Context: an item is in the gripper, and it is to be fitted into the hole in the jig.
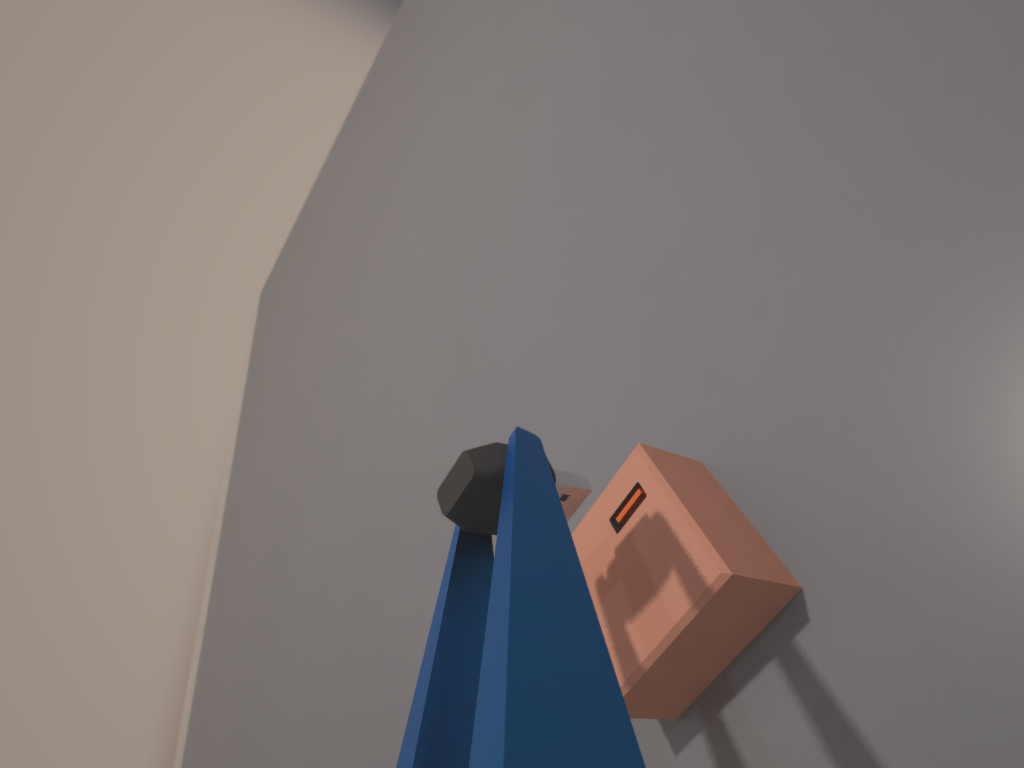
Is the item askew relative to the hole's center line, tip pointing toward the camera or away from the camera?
Away
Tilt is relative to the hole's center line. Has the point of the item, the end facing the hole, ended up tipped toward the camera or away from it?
Away from it
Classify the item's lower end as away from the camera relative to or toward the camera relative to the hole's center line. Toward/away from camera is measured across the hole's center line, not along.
Toward
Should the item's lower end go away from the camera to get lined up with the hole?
Yes
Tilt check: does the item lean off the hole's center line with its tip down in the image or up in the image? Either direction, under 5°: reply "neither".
neither
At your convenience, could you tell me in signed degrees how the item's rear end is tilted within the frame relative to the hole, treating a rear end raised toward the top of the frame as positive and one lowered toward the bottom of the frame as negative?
-3°
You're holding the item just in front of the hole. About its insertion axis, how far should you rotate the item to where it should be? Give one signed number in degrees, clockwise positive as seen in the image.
-4°
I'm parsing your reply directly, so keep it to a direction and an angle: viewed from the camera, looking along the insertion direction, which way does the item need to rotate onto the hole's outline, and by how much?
counterclockwise 4°
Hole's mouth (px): (627, 508)
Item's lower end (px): (573, 501)
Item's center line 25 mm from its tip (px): (474, 486)
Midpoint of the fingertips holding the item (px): (498, 469)
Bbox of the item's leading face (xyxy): [554, 474, 593, 528]
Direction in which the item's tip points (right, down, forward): [0.80, 0.22, 0.56]
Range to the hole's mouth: 15.6 cm
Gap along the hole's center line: 17.3 mm
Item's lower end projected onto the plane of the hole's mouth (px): (633, 515)
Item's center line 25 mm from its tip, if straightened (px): (472, 478)
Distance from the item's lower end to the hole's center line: 2.9 mm
